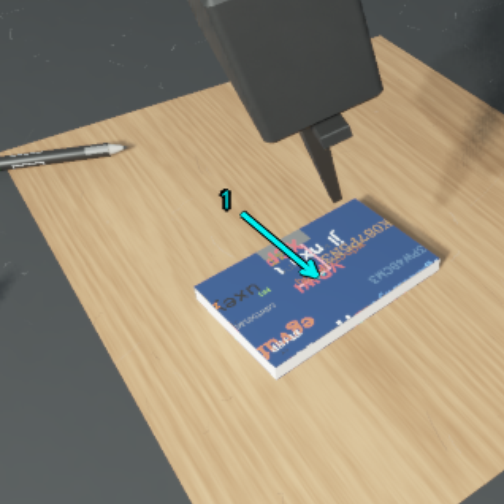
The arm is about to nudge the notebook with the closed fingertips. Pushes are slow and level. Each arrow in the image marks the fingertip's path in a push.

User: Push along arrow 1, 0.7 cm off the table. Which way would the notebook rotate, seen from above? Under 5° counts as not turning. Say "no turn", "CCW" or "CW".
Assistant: no turn
